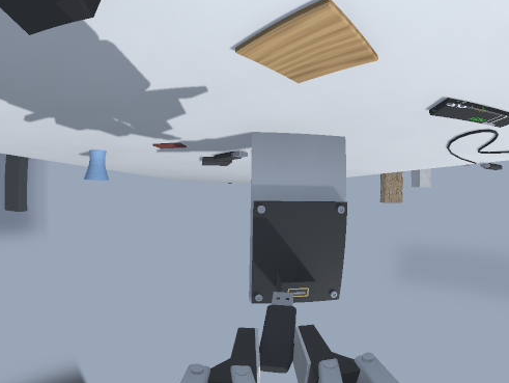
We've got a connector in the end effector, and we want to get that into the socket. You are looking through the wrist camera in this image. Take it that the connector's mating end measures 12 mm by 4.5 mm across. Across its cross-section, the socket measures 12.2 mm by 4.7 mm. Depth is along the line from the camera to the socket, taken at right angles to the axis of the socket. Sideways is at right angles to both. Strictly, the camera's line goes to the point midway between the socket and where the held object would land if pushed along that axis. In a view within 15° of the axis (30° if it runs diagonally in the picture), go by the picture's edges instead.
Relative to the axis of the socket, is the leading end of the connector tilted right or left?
right

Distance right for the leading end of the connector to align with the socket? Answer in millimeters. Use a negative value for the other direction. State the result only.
8.9

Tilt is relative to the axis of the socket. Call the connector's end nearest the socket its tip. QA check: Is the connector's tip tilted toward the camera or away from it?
The tip is tilted 14° toward the camera.

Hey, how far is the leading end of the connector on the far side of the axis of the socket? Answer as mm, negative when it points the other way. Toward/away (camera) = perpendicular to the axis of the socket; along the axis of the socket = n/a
-7.3

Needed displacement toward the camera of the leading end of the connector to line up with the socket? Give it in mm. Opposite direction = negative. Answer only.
-7.3
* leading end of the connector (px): (283, 294)
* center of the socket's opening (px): (298, 292)
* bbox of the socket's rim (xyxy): [288, 288, 307, 296]
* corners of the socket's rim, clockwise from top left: (289, 289), (307, 288), (307, 295), (288, 296)
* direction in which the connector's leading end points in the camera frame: [0.19, -0.32, 0.93]
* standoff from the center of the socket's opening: 9.3 mm
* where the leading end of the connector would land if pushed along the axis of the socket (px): (281, 288)
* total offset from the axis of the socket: 11.6 mm
